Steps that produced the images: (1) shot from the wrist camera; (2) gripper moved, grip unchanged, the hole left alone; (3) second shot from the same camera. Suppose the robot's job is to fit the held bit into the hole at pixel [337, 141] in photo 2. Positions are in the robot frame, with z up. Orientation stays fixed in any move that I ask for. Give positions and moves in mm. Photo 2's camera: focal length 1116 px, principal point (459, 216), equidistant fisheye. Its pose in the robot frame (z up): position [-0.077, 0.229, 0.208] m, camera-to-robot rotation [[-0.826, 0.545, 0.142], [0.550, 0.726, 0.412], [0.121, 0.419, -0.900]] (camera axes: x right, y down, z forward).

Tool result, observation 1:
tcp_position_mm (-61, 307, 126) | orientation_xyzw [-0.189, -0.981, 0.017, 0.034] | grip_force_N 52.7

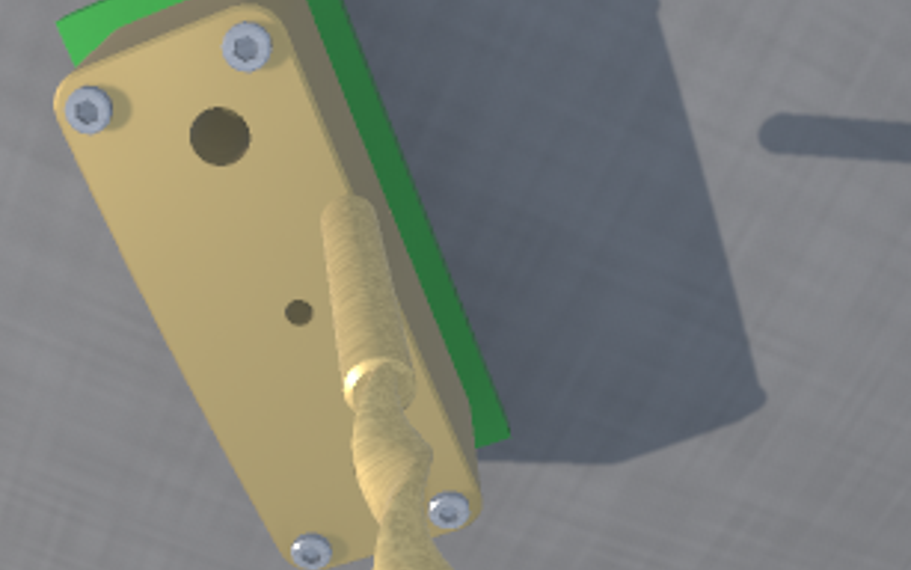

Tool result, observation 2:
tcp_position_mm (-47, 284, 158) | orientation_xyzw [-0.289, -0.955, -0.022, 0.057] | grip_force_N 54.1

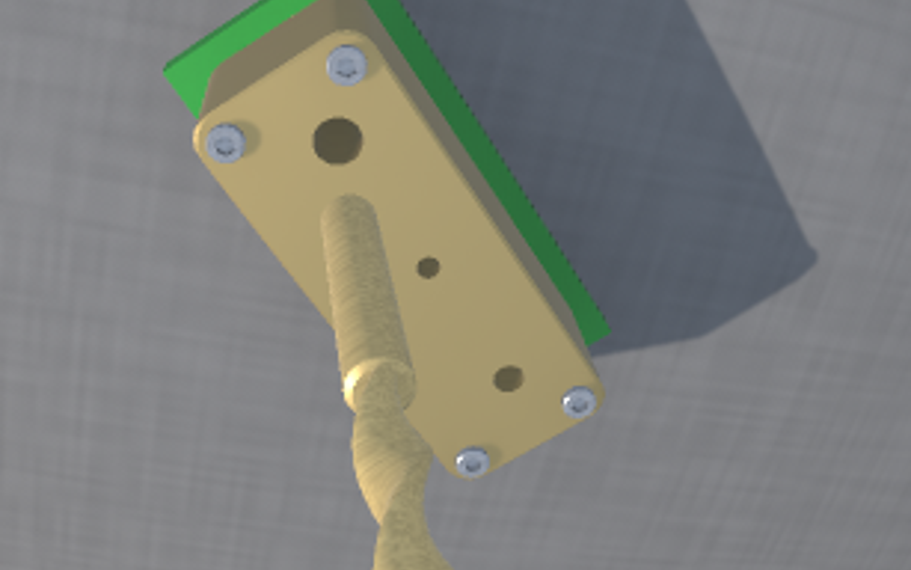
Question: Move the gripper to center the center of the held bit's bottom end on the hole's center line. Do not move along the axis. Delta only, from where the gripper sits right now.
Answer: (3, 3, 0)
